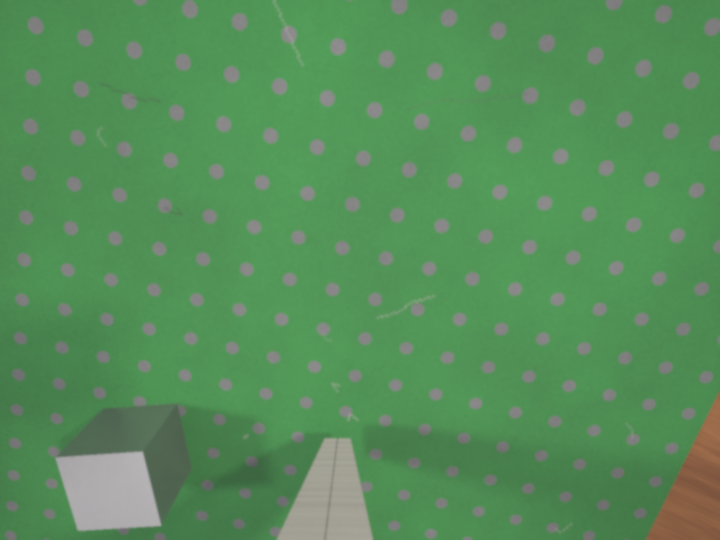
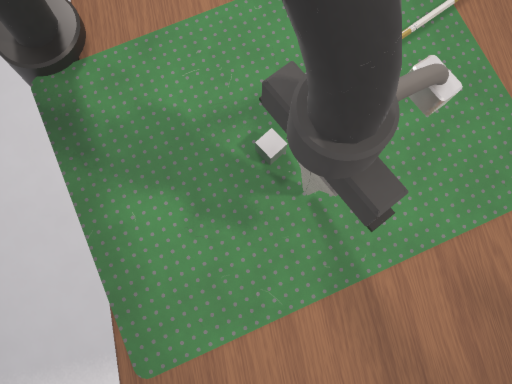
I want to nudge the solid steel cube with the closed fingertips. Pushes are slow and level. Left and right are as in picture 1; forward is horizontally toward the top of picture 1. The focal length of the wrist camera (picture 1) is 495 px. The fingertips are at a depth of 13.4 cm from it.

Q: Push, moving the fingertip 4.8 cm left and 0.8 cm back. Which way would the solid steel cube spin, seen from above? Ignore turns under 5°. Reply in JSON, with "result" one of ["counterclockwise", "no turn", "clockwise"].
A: {"result": "clockwise"}

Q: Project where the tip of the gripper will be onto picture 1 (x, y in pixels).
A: (165, 473)
